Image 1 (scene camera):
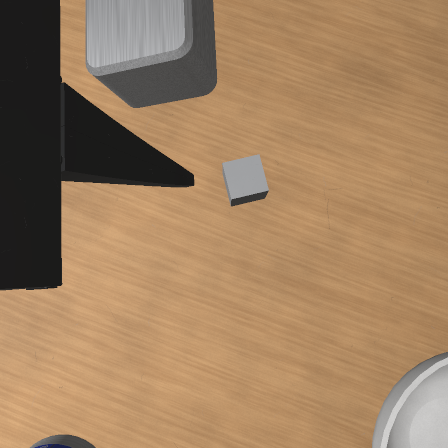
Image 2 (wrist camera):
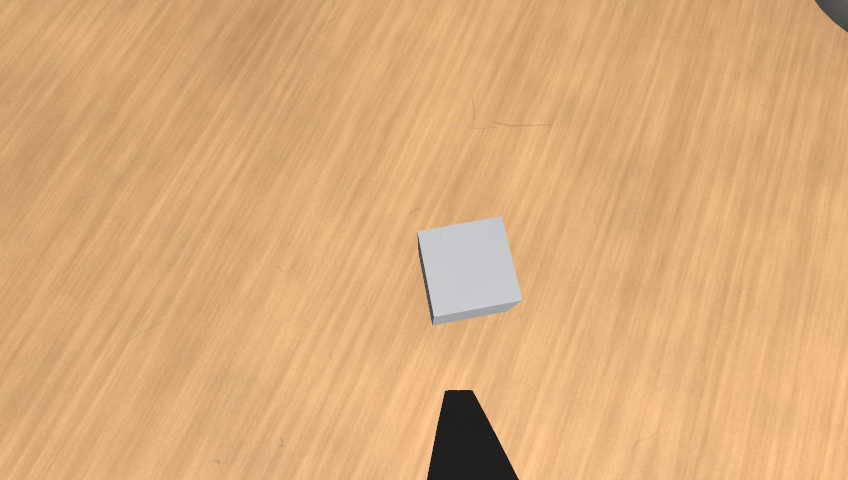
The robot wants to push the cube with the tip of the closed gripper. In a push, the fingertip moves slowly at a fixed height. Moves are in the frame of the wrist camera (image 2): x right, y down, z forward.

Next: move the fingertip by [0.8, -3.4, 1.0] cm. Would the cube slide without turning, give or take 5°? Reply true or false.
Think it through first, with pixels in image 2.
The push goes from [458, 399] to [481, 280].
In image 2, it goes mostly up.
The center of mass is at [465, 273].
The push's line passes right of the center of mass.
Pushing up, right of the center of mass, turns it counterclockwise.
Answer: false
